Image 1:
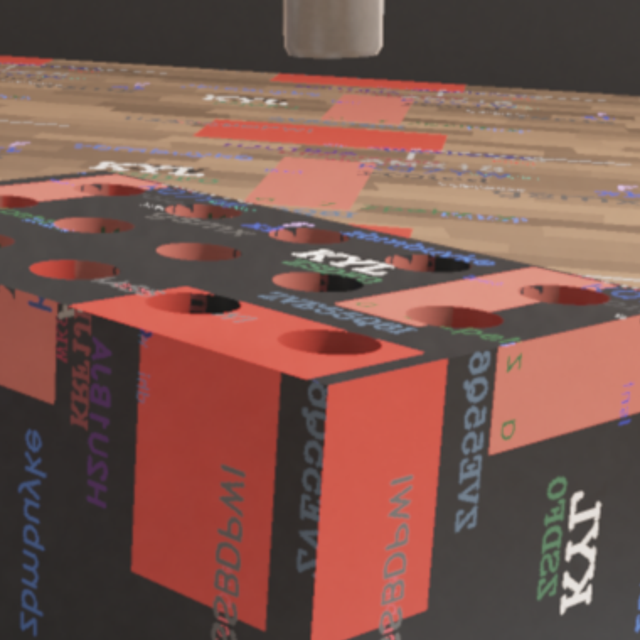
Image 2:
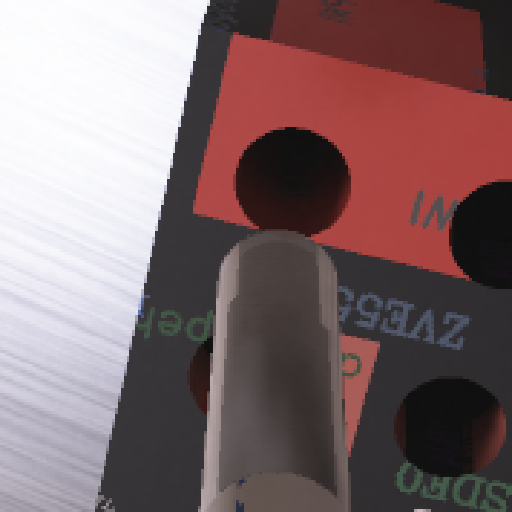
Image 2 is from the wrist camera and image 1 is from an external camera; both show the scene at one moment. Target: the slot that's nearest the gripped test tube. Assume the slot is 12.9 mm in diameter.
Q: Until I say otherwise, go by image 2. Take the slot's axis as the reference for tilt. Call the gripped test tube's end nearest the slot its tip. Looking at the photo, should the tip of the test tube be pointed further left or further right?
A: It should be pointed further right.
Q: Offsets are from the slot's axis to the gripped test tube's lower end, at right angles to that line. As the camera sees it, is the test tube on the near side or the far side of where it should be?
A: the near side
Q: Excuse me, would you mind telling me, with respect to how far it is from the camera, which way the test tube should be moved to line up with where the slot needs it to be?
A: Farther from the camera
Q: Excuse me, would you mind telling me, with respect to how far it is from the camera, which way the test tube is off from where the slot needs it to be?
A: Too near the camera
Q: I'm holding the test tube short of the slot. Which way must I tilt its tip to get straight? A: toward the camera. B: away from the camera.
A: A
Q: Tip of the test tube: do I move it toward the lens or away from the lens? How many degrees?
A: Toward the lens, 1.8°
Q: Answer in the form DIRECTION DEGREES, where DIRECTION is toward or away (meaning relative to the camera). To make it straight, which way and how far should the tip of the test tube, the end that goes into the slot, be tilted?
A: toward 1.8
